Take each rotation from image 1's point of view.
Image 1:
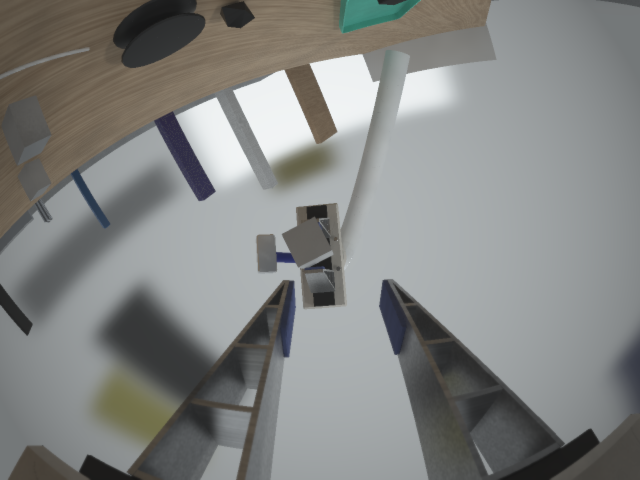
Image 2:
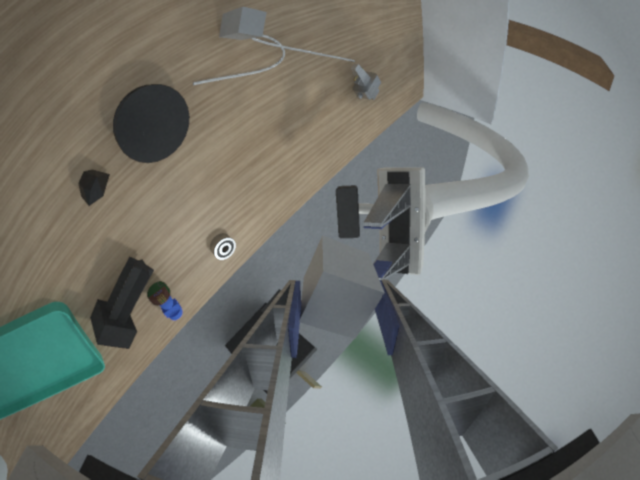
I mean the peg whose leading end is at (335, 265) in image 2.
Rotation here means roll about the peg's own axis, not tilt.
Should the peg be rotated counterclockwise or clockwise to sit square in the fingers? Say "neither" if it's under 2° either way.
clockwise

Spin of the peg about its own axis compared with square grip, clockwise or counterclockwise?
counterclockwise
